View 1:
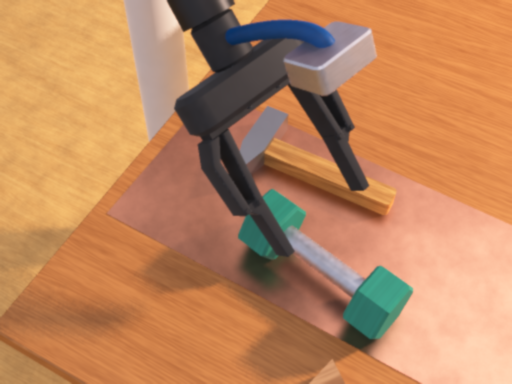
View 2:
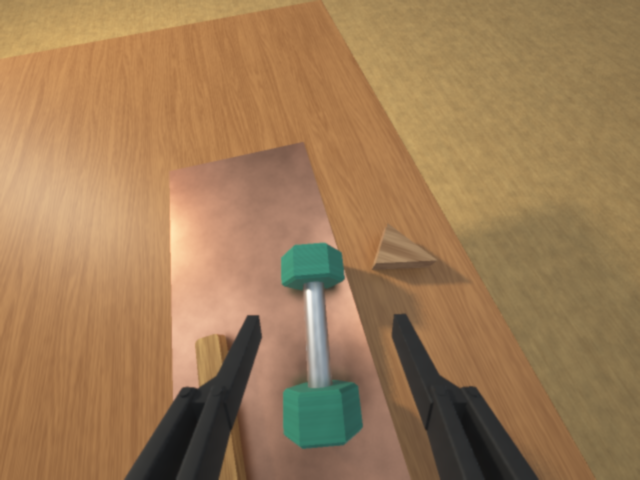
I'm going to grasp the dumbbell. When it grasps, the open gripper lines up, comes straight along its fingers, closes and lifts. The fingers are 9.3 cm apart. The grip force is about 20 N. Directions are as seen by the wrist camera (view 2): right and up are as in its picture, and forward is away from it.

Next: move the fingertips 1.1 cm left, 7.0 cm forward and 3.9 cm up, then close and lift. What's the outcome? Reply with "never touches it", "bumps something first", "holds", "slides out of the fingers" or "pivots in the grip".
never touches it

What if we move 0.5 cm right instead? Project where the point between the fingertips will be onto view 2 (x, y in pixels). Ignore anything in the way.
[333, 326]

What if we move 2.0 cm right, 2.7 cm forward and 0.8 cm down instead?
[350, 324]

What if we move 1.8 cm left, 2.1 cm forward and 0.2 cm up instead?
[303, 313]

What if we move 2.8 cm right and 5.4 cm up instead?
[366, 250]

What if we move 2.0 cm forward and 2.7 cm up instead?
[325, 282]

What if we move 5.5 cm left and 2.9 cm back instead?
[234, 343]

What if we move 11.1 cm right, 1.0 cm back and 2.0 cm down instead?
[493, 361]

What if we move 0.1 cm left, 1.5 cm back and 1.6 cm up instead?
[324, 309]
